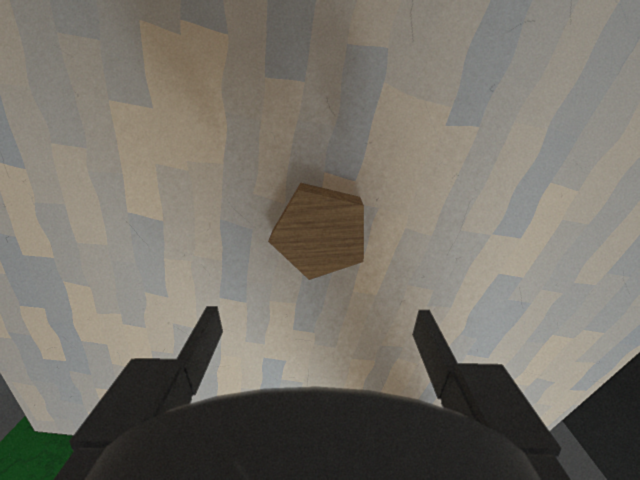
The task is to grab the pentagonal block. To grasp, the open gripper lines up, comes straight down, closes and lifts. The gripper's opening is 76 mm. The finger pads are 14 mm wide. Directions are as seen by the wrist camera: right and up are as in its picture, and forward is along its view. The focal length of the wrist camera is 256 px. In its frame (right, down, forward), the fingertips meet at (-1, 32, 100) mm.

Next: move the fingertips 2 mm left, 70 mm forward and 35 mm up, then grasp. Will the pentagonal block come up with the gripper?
Yes
